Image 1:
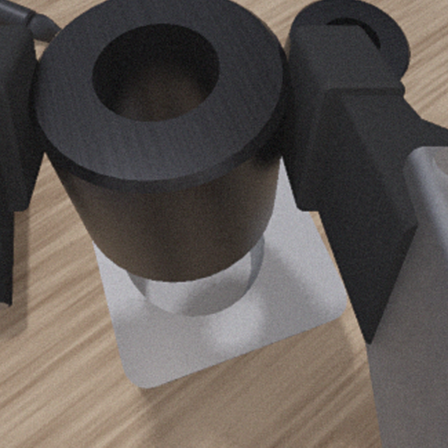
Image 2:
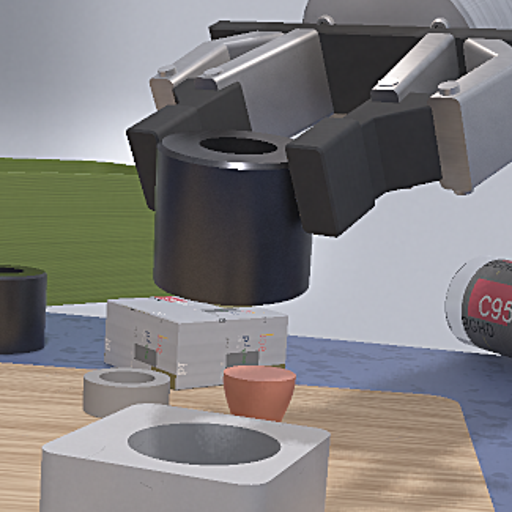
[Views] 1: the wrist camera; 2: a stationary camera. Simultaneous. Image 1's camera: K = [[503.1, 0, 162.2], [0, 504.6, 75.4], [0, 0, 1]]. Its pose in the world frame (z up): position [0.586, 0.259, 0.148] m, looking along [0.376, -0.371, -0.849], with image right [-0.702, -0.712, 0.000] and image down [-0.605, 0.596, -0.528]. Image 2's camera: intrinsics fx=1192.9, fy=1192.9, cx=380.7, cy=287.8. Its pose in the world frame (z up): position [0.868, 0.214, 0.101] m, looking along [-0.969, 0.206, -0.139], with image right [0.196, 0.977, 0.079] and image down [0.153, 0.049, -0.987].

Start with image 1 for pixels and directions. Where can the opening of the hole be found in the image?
[191, 236]
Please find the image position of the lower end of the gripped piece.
[175, 181]
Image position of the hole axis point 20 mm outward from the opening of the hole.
[196, 211]
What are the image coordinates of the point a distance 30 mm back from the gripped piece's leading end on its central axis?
[155, 69]
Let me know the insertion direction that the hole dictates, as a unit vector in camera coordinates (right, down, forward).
[0.00, 0.53, 0.85]
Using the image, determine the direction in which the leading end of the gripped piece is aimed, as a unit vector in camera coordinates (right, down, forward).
[0.11, 0.64, 0.76]
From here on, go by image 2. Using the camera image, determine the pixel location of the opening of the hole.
[204, 442]
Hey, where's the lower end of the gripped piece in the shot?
[231, 279]
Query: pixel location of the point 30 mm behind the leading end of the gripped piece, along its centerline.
[238, 146]
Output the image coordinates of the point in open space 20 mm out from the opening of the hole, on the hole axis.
[210, 356]
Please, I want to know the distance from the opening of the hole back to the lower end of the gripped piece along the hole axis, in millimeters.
38.2 mm
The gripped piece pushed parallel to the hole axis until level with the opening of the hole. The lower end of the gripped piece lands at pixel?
[221, 447]
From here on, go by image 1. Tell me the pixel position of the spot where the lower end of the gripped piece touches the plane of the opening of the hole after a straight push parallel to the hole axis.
[172, 237]
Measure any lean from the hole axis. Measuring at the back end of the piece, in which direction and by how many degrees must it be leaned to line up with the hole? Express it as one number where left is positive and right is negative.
-6°
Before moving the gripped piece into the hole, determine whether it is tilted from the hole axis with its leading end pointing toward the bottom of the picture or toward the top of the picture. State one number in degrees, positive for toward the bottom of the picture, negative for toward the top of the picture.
8
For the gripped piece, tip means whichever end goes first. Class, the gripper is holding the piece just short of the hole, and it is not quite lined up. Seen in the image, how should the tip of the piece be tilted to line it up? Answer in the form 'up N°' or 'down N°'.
up 8°
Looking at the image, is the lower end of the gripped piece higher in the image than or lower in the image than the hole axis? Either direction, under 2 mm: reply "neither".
neither
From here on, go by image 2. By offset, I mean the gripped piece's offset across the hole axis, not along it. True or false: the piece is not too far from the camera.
True
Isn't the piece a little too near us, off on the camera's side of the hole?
Yes
